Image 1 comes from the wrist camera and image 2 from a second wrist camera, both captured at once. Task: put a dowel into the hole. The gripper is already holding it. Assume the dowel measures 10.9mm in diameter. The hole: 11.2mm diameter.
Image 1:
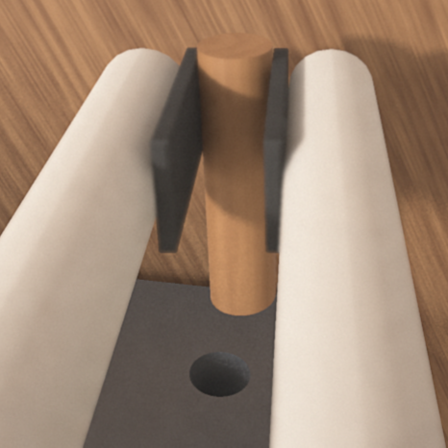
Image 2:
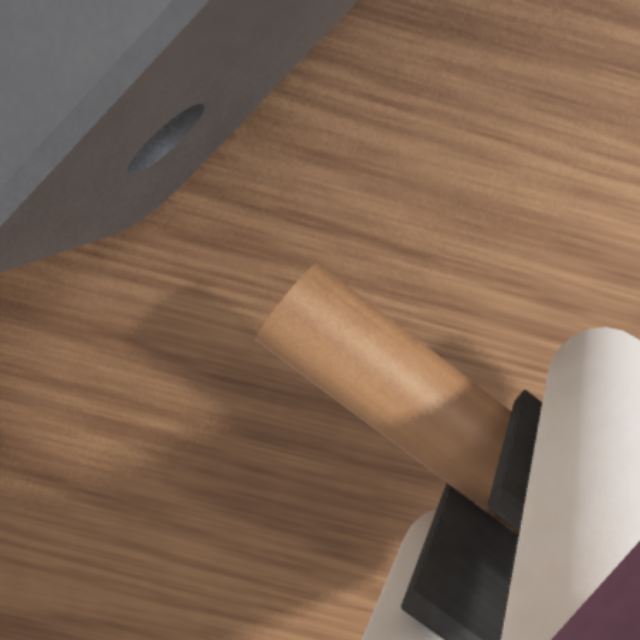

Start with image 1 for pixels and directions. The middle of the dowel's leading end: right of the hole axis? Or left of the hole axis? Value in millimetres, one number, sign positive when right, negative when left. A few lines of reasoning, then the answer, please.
Tip at (243, 293), hole at (220, 373)
Gap along the axis ≈ 21.6 mm
Pushed straight in, it lands at (231, 391)
Its miss has a component of 13.4 px right
Scale that way ≈ 5.55 px/mm
Offset = 13.4 / 5.55 = 2.4 mm
Answer: 2.4

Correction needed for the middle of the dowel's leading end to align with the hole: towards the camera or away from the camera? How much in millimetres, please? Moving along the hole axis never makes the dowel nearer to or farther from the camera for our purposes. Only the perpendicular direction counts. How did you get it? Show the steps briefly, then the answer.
Image 1: tip at (243, 293), hole at (220, 373)
Image 2: tip at (286, 301), hole at (166, 139)
Let g be the gap along the axis, d the offset away from image 1's camera, and s the offset to the right in image 1
s ≈ 2.4 mm
In image 1 it looks 12.8 mm out along the axis: 0.72 g + 0.69 d - 0.01 s = 12.8
In image 2 it looks 20.5 mm out along the axis: 0.98 g + 0.2 d + 0.07 s = 20.5
Solving: g = 21.5 mm, d = -3.9 mm
Answer: away, 3.9 mm

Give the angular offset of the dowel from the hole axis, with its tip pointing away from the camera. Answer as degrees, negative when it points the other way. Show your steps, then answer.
Tip at (243, 293)
30 mm back along its center line: (238, 134)
If it were straight, that would be at (262, 135)
The difference has a component of 0.2 px towards the camera
At about 3.0 px/mm, that's 0.2 / 3.0 = 0.1 mm
Its back end leans asin(0.1 / 30) = 0° that way
Answer: 0

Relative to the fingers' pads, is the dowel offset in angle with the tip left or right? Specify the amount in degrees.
0°

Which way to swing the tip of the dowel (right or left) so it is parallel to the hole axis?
left

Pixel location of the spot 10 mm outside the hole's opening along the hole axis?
(224, 330)

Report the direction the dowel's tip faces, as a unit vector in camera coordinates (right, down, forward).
[-0.02, 0.92, 0.40]

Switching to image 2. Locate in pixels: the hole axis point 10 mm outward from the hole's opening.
(234, 205)

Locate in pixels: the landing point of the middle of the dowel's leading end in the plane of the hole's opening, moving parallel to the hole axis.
(136, 157)

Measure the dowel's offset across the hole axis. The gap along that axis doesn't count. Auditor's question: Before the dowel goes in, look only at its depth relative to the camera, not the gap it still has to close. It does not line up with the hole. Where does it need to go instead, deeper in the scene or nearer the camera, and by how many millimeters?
Deeper in the scene, 3.0 mm

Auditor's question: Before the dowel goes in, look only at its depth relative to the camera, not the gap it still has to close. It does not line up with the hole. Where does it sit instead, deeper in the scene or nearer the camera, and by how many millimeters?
Nearer the camera, 3.0 mm
